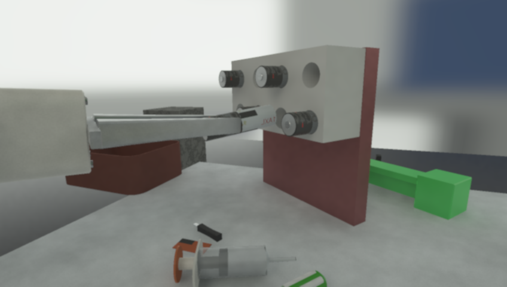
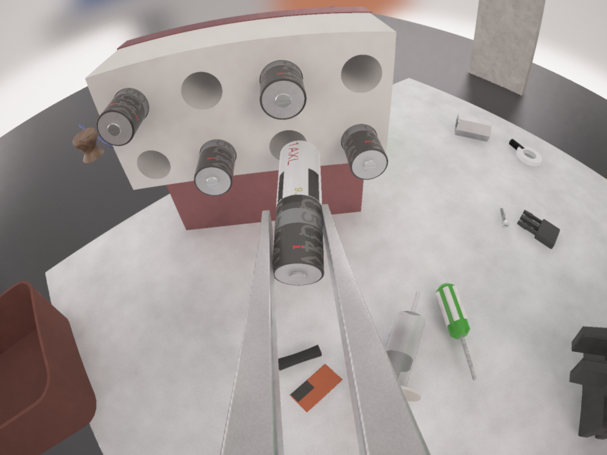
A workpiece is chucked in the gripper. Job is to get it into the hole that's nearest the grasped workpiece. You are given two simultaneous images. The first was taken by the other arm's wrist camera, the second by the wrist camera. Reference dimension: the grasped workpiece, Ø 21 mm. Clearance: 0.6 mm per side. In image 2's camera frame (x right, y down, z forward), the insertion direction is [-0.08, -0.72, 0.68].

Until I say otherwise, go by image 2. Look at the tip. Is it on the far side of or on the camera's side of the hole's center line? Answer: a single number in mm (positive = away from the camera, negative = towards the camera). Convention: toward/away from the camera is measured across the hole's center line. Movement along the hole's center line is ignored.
-5
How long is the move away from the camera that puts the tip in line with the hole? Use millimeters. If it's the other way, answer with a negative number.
5
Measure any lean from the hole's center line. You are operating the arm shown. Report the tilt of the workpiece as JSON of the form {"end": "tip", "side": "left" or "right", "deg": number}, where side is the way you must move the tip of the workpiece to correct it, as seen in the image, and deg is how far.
{"end": "tip", "side": "left", "deg": 6}
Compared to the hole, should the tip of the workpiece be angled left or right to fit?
Left.
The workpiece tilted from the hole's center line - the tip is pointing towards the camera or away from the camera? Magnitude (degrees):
7° towards
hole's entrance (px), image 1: [280, 118]
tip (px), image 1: [271, 115]
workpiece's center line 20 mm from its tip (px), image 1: [253, 119]
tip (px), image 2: [299, 155]
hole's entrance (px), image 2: [288, 146]
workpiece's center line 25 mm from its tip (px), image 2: [299, 190]
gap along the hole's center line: 17 mm
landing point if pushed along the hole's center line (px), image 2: [297, 138]
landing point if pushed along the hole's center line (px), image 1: [284, 114]
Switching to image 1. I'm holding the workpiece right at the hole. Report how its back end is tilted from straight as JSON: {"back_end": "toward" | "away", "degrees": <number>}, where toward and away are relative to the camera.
{"back_end": "away", "degrees": 7}
